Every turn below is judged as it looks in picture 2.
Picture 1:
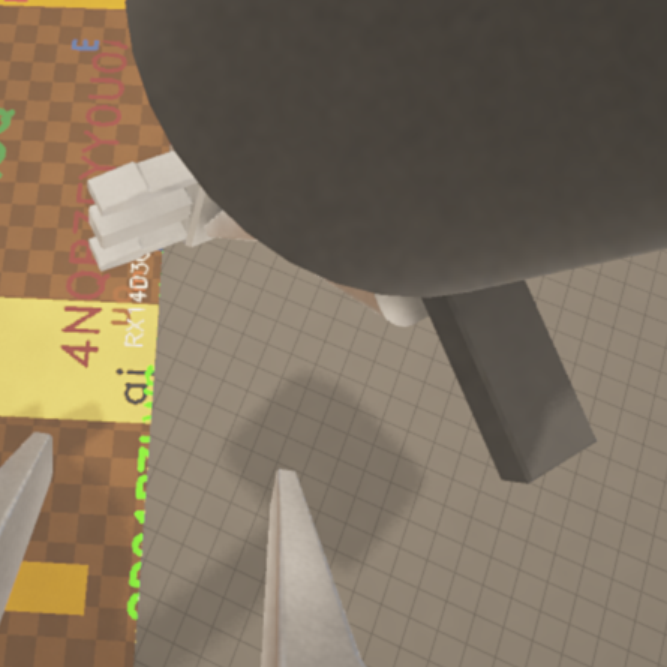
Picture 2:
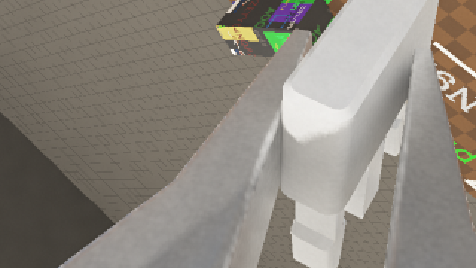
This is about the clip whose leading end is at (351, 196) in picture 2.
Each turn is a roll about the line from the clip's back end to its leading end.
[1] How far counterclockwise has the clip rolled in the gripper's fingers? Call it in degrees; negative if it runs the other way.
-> -17
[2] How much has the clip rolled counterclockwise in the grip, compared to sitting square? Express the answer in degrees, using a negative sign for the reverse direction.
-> -17
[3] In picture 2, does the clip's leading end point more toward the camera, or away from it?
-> Away
